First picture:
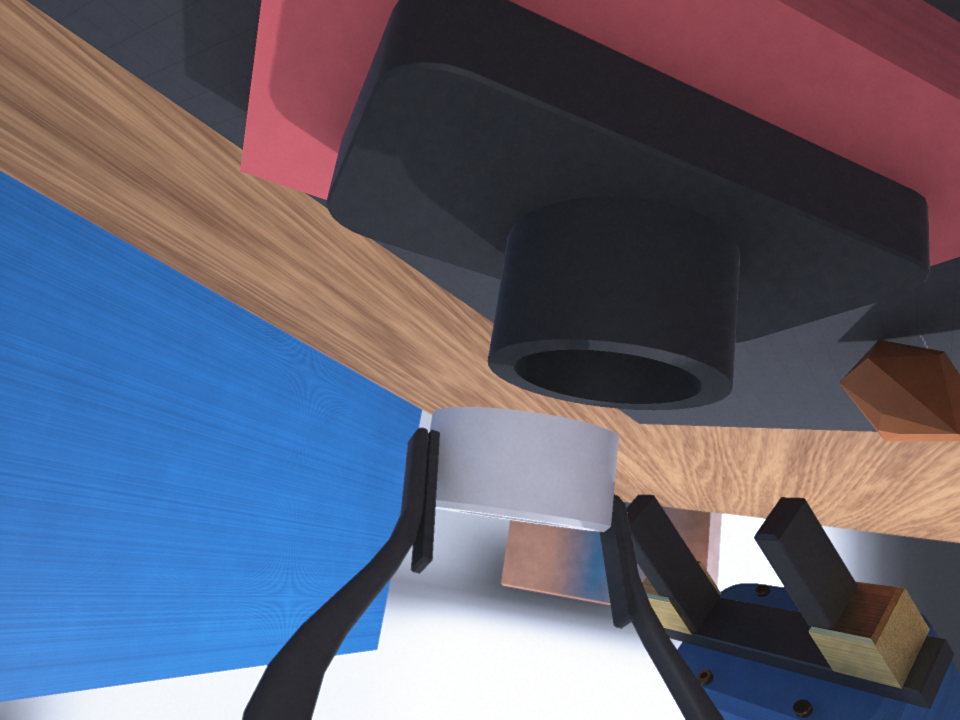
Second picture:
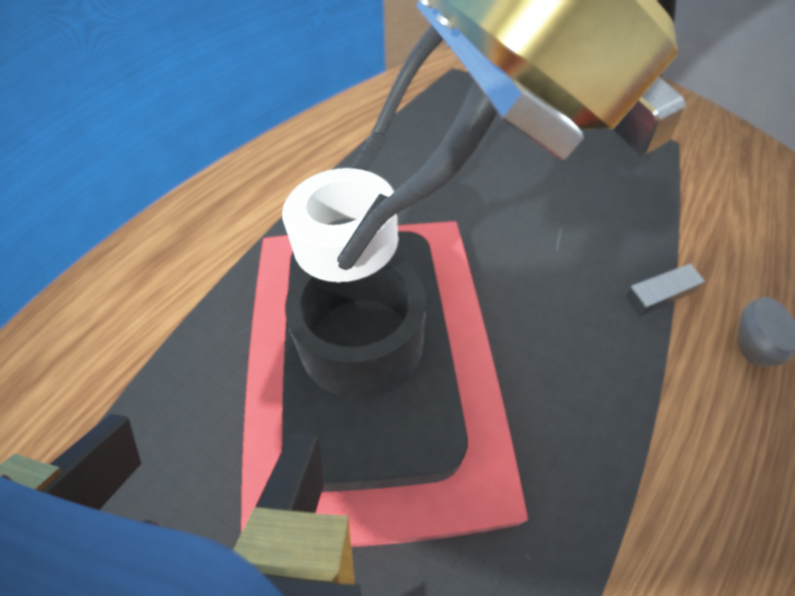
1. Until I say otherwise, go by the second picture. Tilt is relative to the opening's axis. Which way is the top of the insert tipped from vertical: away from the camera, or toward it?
toward
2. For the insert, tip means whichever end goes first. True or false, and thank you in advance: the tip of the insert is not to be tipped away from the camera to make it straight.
True
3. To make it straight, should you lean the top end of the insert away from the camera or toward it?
away
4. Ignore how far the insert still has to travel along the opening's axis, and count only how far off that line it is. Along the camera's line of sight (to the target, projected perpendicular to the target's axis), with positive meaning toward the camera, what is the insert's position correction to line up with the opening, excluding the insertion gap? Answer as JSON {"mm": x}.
{"mm": 17}
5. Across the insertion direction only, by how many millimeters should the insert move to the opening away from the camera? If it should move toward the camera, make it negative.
-17 mm
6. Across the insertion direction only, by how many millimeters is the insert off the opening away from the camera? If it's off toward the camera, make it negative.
+17 mm
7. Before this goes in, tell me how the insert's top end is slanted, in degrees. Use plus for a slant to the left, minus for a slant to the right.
+2°
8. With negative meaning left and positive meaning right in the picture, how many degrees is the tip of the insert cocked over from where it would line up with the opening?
2°
